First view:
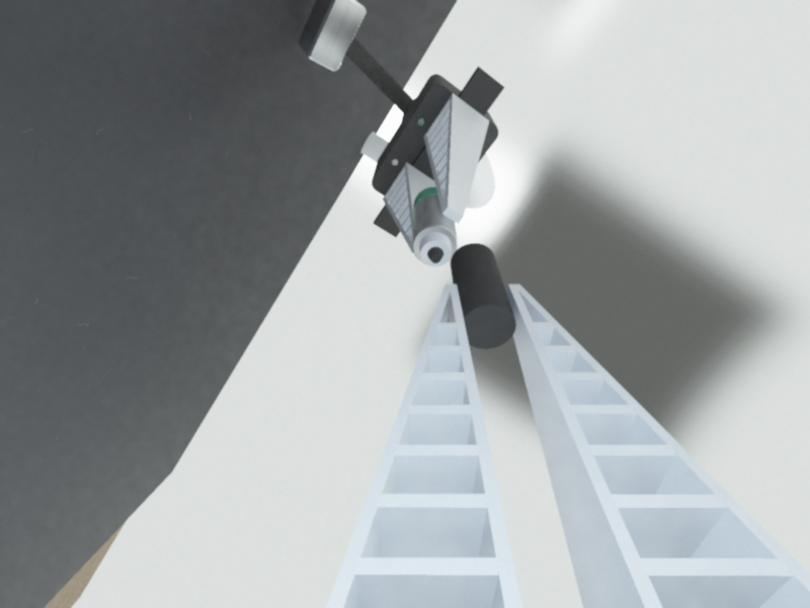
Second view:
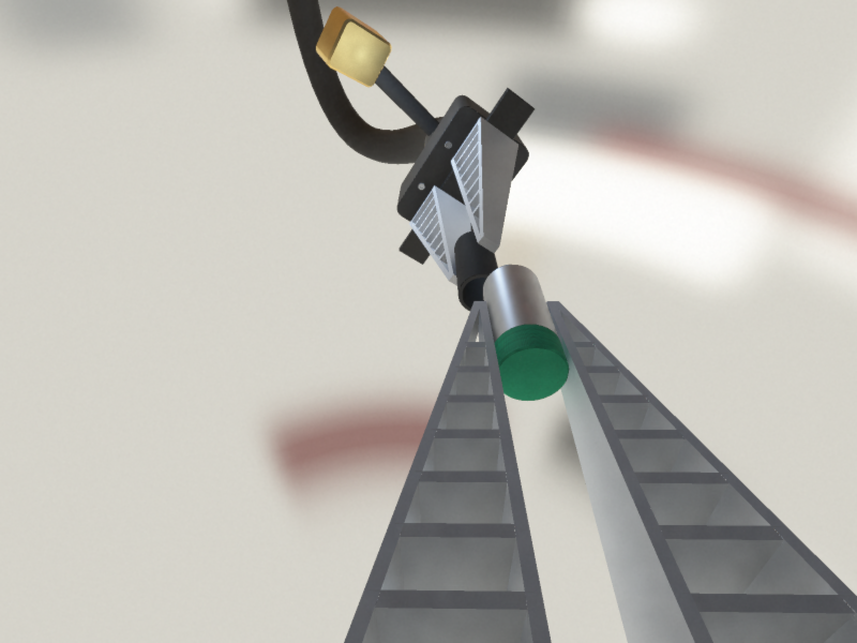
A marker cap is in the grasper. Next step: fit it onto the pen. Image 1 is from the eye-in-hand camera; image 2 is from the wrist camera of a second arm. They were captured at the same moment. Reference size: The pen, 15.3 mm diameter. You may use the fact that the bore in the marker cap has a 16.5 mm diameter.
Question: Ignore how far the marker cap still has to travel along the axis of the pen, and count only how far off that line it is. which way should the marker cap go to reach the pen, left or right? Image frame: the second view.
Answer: right
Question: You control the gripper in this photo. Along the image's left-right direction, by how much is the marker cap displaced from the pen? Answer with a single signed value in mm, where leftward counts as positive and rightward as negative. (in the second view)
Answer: +12.4 mm
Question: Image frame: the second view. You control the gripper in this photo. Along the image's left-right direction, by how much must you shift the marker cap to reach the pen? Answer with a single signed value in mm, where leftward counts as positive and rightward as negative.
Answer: -12.4 mm
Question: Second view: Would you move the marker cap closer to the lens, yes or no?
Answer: Yes
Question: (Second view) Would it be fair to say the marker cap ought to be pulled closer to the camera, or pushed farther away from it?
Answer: pulled
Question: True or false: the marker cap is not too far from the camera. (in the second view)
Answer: False
